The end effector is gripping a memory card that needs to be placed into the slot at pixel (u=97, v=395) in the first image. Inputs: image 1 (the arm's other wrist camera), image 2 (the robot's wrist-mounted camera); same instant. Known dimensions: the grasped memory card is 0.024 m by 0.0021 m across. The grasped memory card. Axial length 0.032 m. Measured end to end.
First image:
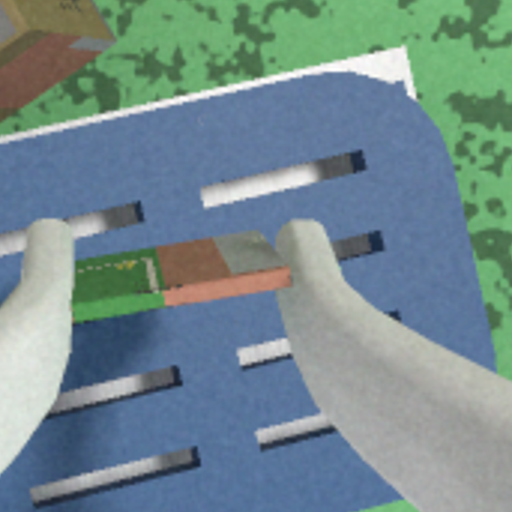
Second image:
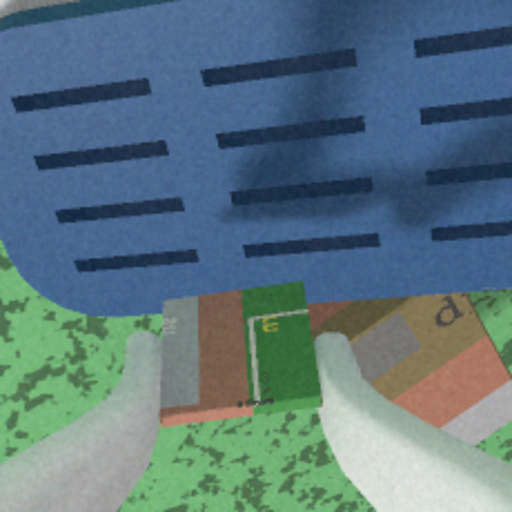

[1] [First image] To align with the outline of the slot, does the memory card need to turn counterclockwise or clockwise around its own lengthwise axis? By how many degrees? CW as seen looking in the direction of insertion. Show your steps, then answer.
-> Across its leading end, its midline runs from (77,267) to (259,237)
Matched to the slot, that would run from (78,272) to (258,232)
So it's rolled about 3° clockwise
Answer: 3 degrees counterclockwise
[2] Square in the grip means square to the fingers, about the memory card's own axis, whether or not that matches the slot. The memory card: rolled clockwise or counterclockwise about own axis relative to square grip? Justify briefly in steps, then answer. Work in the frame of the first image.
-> Across its leading end, its midline runs from (77,267) to (259,237)
Square in the fingers, that would run from (75,251) to (260,252)
So it's rolled about 10° counterclockwise
Answer: counterclockwise
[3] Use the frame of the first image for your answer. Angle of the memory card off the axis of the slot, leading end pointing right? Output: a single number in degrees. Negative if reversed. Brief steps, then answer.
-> Leading end at (167,252)
30 mm back along its center line: (180,292)
If it were straight, that would be at (221,248)
The difference has a component of 40.3 px left
At about 8.97 px/mm, that's 40.3 / 8.97 = 4.5 mm
Its rear end leans asin(4.5 / 30) = 9° that way, so its leading end points right
Answer: 9
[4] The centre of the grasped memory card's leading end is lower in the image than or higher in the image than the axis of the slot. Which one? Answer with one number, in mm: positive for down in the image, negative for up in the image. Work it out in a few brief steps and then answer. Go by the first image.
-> Leading end at (167,252), slot at (97,395)
Gap along the axis ≈ 19.4 mm
Pushed straight in, it lands at (141,254)
Its miss has a component of 141.3 px up in the image
Scale that way ≈ 6.95 px/mm
Offset = 141.3 / 6.95 = 20.3 mm
Answer: -20.3
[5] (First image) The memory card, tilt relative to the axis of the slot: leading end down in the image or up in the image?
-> up
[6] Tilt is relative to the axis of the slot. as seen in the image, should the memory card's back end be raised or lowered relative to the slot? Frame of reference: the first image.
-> it should be raised.
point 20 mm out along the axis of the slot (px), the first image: (119,409)
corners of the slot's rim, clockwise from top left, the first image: (10,406), (178,364), (183,385), (15,427)
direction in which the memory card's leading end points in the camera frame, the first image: [0.03, -0.17, 0.99]
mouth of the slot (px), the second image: (289,132)
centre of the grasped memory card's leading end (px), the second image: (233,295)
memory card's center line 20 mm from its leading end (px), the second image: (237,364)
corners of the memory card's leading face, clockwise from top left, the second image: (163,299), (303,279), (304,290), (165,310)
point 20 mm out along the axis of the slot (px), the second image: (278,203)
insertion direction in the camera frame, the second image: [0.17, -0.71, 0.68]
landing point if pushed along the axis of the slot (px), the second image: (246,225)
